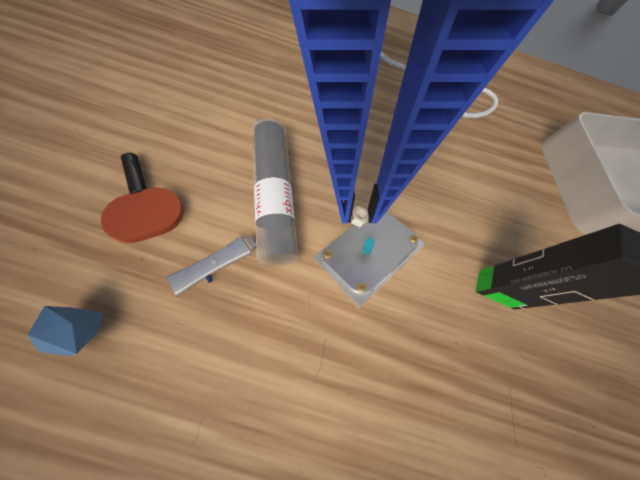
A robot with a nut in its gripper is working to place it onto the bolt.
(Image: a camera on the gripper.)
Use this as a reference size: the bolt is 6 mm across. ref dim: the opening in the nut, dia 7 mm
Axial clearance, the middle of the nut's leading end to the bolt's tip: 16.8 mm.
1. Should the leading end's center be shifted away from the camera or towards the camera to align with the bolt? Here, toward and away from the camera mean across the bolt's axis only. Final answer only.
Towards
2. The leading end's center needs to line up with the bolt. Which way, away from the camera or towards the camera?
Towards
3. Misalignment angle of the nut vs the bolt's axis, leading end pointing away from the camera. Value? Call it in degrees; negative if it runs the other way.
-5
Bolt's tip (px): [369, 241]
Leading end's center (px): [357, 219]
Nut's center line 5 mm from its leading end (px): [360, 214]
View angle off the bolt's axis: 32°
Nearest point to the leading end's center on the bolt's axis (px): [375, 227]
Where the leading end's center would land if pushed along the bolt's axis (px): [353, 234]
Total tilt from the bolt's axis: 16°
